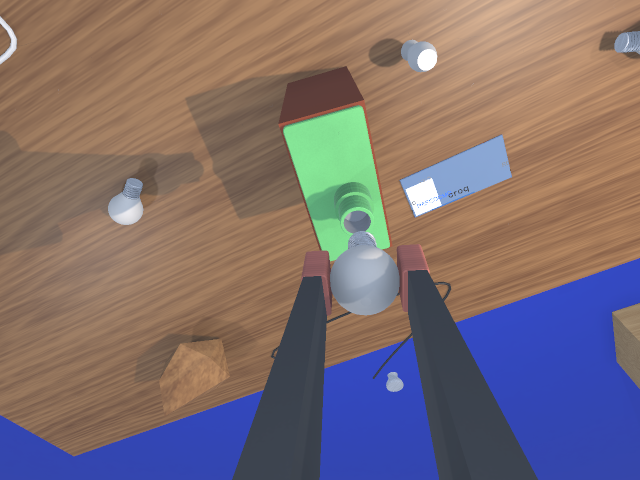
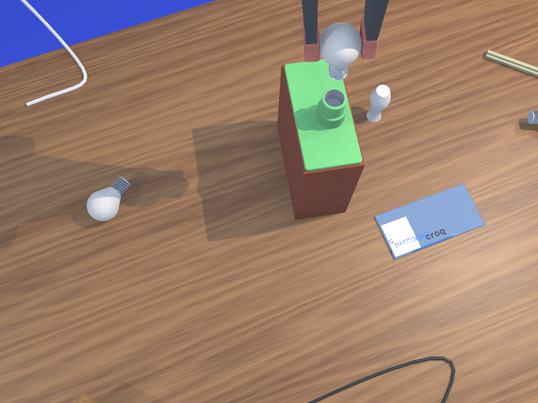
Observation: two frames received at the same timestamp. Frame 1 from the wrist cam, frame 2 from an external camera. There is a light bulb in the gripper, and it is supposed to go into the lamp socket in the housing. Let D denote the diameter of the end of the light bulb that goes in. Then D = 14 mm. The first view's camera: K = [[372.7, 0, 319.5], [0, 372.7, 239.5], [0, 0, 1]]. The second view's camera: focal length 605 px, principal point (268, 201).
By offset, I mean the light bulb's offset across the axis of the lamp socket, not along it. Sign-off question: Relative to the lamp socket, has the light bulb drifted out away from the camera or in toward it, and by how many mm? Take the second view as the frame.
Out away from the camera, 4.7 mm
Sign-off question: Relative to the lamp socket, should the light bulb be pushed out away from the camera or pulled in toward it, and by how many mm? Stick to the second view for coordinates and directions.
In toward the camera, 4.7 mm
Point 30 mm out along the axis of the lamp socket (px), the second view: (339, 76)
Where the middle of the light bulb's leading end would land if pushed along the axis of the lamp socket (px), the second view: (333, 92)
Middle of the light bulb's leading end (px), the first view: (361, 242)
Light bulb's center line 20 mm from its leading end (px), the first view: (363, 265)
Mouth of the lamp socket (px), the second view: (334, 98)
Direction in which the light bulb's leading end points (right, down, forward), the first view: [0.06, -0.49, 0.87]
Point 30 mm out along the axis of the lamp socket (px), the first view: (363, 253)
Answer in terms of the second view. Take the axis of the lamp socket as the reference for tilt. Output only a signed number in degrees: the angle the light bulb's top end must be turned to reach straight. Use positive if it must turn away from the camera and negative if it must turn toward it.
-3
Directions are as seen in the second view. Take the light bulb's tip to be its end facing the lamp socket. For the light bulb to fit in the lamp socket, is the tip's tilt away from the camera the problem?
No
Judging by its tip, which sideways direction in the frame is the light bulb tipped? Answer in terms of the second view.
Right
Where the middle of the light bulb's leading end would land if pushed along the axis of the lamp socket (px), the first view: (355, 215)
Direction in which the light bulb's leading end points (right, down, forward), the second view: [0.06, 0.42, 0.91]
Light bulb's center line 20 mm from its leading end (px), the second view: (339, 55)
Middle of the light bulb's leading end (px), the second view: (338, 72)
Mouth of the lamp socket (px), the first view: (357, 222)
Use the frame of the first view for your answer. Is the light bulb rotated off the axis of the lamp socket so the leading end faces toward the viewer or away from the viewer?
Away
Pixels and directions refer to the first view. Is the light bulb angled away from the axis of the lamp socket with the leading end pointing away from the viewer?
Yes
